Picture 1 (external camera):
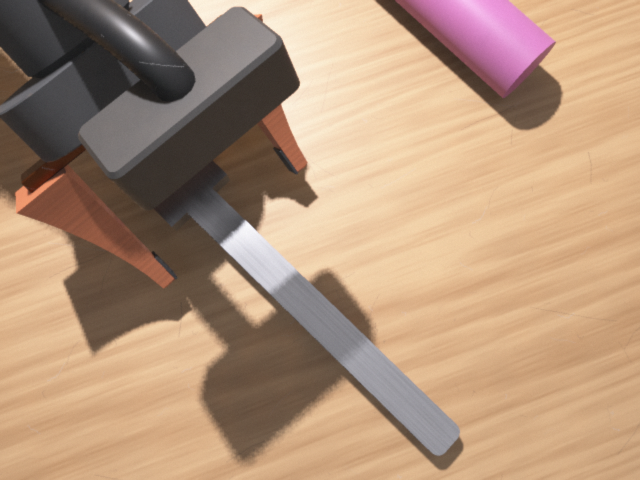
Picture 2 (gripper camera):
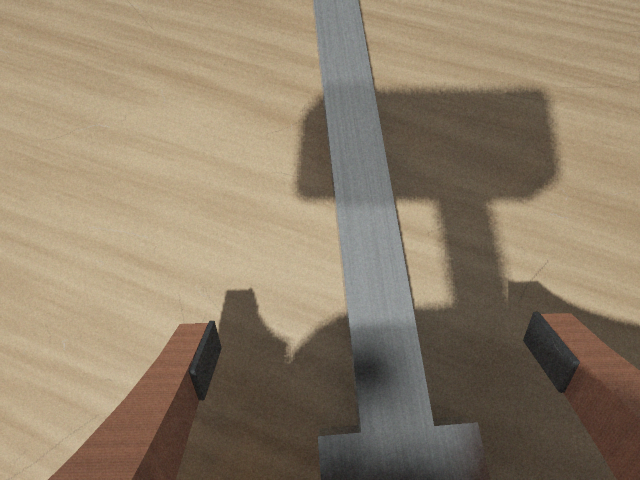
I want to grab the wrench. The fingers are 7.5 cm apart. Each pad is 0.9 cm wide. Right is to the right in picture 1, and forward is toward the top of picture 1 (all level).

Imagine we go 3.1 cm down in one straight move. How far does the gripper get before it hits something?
About 1.3 cm
